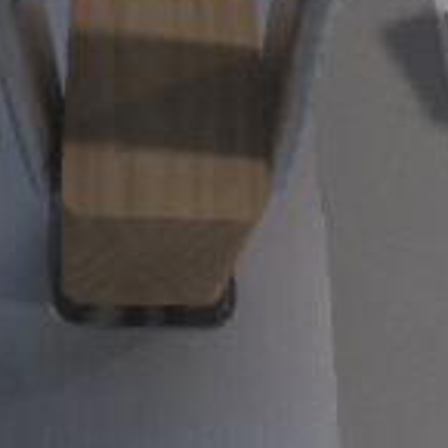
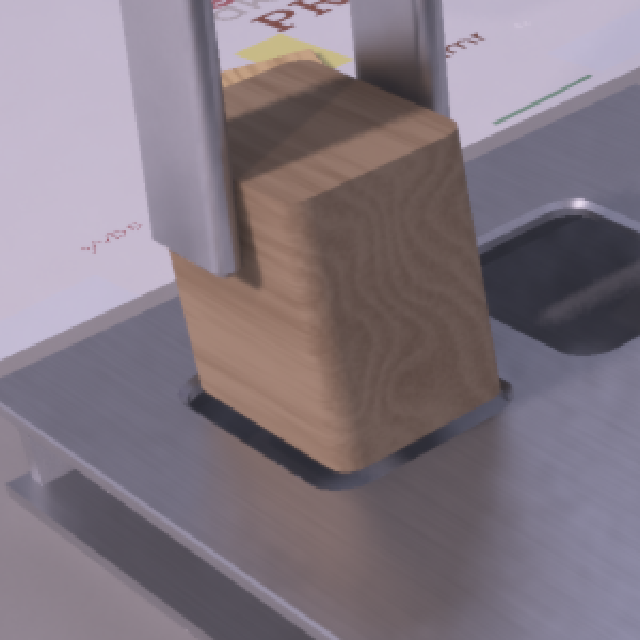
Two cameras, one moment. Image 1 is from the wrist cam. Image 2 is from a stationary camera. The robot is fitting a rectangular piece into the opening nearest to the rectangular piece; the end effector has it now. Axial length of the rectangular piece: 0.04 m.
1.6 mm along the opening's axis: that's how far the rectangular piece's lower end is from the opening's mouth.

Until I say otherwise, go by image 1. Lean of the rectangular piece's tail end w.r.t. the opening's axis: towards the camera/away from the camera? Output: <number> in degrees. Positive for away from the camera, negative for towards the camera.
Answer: 0

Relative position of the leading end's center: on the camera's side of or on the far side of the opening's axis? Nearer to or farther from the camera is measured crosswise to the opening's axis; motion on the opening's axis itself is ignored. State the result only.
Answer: far side

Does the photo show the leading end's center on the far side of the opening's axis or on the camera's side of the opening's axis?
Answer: far side

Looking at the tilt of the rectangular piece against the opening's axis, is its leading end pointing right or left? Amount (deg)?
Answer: 0 degrees

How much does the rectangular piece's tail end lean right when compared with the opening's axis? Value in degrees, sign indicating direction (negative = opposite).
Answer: 0
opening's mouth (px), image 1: (141, 213)
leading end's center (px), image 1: (141, 202)
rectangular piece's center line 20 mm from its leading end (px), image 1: (151, 154)
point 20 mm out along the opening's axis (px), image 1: (151, 166)
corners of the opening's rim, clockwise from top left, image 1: (58, 108), (223, 114), (231, 326), (51, 323)
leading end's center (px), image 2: (349, 386)
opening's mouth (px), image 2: (344, 392)
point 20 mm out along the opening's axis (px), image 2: (319, 269)
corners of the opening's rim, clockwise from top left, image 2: (171, 390), (350, 303), (522, 395), (337, 495)
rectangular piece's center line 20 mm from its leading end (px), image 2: (323, 261)
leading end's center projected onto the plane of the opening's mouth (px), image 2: (351, 395)
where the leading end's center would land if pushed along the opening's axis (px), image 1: (140, 206)
